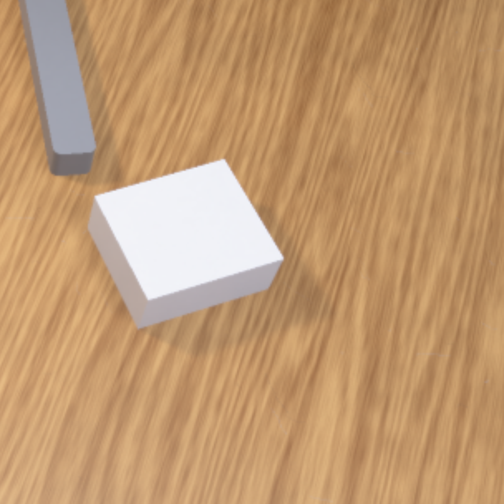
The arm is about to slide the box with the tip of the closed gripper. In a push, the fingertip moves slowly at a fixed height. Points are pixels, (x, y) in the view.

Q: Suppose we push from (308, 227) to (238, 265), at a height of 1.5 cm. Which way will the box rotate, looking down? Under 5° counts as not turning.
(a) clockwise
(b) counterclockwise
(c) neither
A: a

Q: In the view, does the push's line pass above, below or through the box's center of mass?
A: Below it

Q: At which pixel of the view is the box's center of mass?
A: (181, 242)
